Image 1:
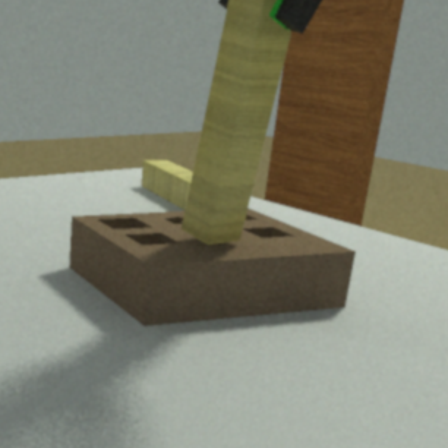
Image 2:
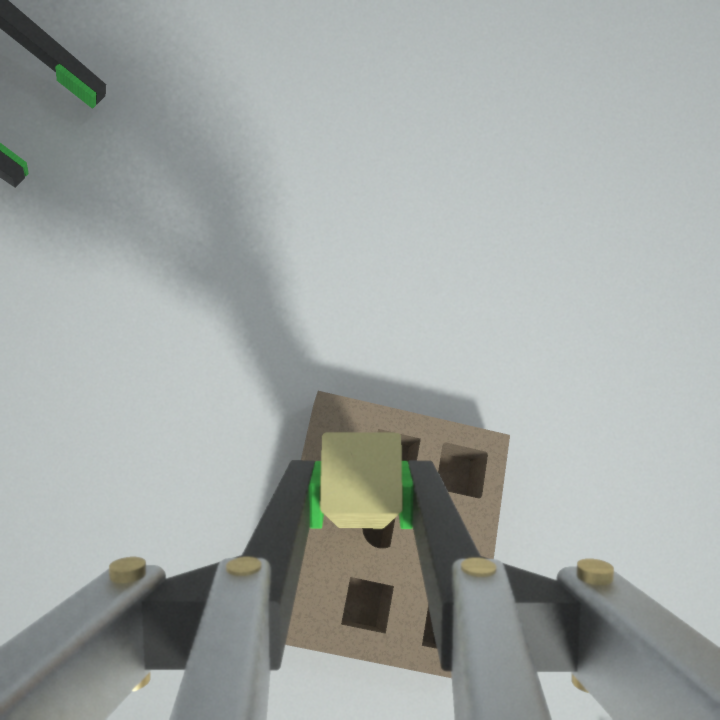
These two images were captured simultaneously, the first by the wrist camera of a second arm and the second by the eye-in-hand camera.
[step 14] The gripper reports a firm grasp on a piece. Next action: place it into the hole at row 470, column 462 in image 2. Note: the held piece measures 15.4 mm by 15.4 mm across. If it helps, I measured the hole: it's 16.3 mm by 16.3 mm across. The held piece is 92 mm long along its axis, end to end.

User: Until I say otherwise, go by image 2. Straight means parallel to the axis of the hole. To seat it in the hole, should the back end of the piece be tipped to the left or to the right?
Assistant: right
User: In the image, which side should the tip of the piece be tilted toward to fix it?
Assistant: Left
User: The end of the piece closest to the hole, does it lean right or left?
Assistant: It leans right.
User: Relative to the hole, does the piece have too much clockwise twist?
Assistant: No.
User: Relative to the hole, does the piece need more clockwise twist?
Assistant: Yes.
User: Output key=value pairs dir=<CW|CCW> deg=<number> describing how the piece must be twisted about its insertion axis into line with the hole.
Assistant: dir=CW deg=11
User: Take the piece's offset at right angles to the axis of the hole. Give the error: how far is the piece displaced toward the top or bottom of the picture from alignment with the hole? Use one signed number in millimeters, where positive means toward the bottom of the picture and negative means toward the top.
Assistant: +11.7 mm
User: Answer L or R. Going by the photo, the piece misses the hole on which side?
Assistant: L
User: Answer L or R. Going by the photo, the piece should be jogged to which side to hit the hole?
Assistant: R
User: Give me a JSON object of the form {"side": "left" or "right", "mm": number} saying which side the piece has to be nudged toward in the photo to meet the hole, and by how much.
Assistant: {"side": "right", "mm": 35.1}
